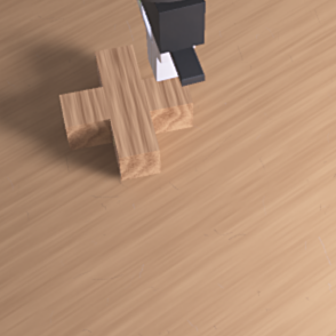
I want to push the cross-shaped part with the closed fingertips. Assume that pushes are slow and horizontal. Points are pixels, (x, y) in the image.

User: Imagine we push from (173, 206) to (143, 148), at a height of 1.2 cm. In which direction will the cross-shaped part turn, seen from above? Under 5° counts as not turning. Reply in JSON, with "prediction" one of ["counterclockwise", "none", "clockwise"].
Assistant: {"prediction": "none"}
